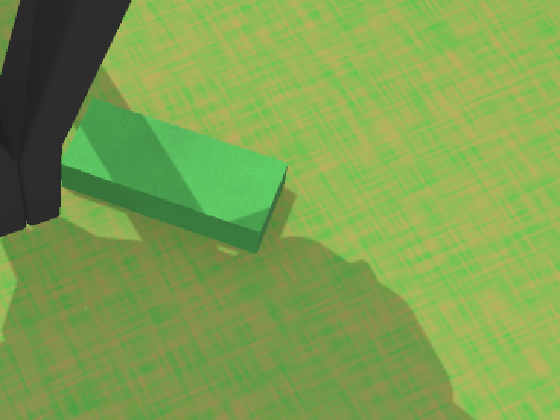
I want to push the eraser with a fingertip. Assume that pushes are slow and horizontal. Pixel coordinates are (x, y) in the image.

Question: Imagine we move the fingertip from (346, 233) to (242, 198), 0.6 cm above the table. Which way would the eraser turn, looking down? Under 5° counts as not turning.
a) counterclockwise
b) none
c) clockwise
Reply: b
